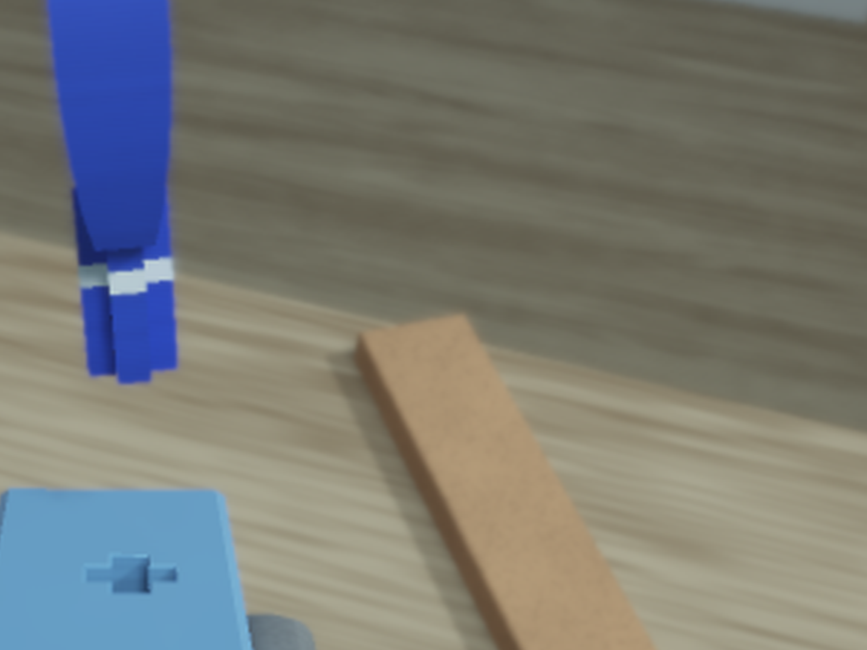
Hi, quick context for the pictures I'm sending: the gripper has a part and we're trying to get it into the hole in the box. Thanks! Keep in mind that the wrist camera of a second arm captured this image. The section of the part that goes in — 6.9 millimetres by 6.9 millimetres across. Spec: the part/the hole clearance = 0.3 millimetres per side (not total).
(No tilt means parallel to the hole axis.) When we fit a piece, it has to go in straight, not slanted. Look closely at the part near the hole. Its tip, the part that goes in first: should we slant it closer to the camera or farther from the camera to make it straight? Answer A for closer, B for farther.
A
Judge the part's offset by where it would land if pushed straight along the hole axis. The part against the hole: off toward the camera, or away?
toward the camera
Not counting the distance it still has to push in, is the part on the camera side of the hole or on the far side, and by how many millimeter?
On the camera side, 1.7 mm.
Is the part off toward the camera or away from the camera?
toward the camera
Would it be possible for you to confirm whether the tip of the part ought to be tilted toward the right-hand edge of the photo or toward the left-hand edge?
It ought to be tilted toward the left-hand edge.
